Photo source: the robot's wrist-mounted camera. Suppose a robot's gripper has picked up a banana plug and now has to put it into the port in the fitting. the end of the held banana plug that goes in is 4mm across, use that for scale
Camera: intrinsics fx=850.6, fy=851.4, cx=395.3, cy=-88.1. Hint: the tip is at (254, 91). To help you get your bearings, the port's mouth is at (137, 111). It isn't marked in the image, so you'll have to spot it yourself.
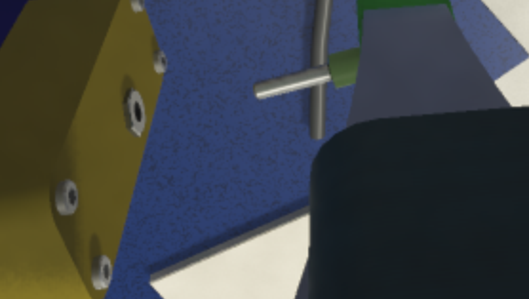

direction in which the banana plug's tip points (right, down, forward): [-0.97, 0.25, 0.00]
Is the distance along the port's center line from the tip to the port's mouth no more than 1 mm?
no
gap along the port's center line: 27 mm
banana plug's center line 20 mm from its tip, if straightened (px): (342, 74)
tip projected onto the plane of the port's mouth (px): (134, 115)
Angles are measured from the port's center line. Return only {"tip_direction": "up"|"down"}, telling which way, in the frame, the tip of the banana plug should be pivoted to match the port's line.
{"tip_direction": "up"}
